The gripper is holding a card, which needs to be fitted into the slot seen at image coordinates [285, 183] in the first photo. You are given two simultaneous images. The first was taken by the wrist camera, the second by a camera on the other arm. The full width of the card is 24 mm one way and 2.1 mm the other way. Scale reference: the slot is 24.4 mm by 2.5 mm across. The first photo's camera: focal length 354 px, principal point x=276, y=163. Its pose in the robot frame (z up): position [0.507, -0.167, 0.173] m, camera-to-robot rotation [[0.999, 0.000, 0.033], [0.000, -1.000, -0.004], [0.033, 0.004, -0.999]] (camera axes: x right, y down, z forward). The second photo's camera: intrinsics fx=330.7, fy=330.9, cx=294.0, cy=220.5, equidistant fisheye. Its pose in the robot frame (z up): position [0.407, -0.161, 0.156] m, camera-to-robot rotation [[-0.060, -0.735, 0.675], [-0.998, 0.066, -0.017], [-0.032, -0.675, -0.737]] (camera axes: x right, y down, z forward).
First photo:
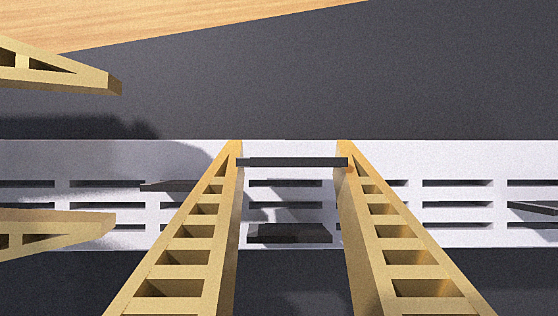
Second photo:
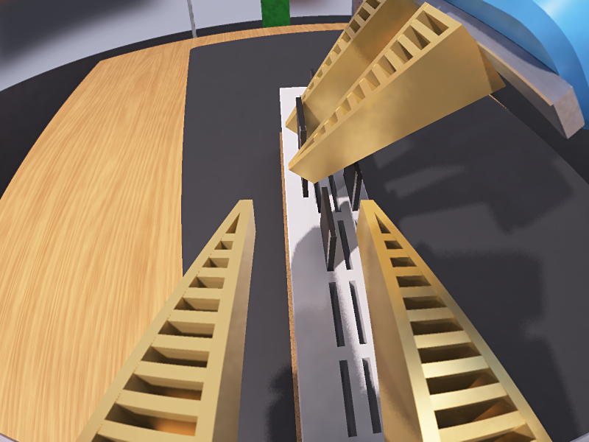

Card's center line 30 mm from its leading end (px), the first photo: x=291, y=162
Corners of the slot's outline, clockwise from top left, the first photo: x=248, y=179, x=322, y=179, x=322, y=187, x=248, y=187
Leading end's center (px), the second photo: x=303, y=177
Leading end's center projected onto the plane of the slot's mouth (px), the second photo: x=303, y=194
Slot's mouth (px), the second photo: x=318, y=193
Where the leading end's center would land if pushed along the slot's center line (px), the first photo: x=285, y=164
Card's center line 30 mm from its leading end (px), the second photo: x=300, y=116
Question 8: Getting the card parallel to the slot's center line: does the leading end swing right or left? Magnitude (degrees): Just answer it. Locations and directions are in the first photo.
Left, 2 degrees
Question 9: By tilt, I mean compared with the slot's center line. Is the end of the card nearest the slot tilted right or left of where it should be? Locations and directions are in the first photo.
right
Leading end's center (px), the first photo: x=287, y=164
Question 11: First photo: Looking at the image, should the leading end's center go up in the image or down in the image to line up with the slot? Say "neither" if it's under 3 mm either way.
Down
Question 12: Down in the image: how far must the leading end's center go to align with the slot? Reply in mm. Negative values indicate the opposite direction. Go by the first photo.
6
